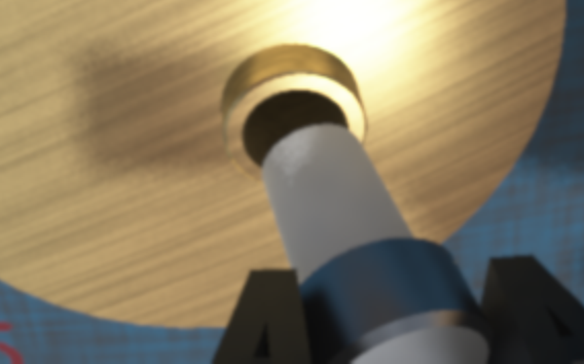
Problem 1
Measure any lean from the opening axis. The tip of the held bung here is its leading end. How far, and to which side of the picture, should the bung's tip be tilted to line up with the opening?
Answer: 10° to the right

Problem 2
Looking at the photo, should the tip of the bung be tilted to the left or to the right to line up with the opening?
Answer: To the right.

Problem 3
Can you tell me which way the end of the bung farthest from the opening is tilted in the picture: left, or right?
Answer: Right

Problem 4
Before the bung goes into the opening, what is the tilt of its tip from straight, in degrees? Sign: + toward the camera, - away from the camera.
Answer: +10°

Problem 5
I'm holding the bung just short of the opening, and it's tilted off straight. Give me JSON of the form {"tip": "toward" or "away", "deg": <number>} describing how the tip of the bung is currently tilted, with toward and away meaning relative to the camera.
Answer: {"tip": "toward", "deg": 10}

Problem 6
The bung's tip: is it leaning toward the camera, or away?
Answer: toward

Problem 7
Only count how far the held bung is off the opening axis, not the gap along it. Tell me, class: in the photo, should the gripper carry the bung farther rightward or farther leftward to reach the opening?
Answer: It should carry it farther leftward.

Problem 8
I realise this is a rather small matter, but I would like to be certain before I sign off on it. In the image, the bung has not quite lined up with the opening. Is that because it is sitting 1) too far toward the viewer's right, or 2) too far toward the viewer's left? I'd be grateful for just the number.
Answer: 1

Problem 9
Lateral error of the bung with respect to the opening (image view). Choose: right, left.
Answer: Right

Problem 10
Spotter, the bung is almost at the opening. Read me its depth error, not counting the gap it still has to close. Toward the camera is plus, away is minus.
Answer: +3.3 mm
